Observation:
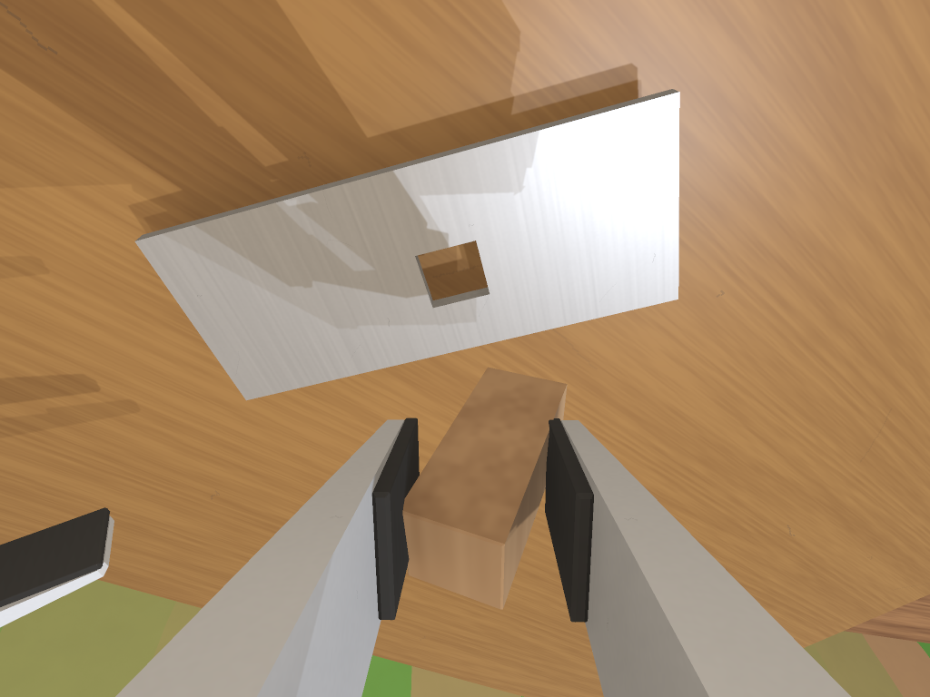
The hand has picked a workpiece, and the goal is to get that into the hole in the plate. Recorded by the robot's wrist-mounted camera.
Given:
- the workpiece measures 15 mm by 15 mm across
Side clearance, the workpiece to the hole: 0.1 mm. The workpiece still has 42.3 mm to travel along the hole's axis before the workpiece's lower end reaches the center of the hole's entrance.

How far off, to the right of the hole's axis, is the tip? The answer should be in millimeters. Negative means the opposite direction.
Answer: 11

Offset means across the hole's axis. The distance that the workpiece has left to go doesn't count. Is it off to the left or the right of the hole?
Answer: right

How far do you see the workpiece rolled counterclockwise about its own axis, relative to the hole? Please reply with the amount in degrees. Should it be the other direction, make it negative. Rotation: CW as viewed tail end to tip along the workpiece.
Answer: -12

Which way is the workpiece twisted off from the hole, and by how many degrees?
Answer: Clockwise, 12°

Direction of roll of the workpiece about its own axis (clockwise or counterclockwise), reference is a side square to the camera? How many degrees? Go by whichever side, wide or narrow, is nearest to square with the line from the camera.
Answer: counterclockwise, 17°

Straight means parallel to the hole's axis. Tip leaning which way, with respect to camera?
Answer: Away from the camera.

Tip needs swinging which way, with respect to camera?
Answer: Toward the camera.

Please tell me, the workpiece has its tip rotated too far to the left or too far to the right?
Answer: Too far to the right.

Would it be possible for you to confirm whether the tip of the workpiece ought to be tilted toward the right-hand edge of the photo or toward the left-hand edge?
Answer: It ought to be tilted toward the left-hand edge.

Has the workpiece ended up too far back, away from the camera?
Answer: Yes

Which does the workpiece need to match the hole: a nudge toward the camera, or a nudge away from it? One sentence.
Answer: It needs a nudge toward the camera.

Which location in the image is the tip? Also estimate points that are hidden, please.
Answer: (525, 406)

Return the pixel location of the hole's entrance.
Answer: (453, 275)

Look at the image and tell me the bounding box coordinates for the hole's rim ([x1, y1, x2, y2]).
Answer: [415, 240, 489, 308]

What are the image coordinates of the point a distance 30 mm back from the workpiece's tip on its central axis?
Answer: (465, 531)

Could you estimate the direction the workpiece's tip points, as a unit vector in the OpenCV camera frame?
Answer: [0.37, -0.53, 0.76]

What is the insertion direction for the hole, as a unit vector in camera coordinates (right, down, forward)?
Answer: [-0.06, -0.60, 0.80]

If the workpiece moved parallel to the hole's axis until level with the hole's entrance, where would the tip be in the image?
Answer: (501, 295)

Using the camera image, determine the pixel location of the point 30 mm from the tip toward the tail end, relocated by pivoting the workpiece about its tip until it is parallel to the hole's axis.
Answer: (555, 548)
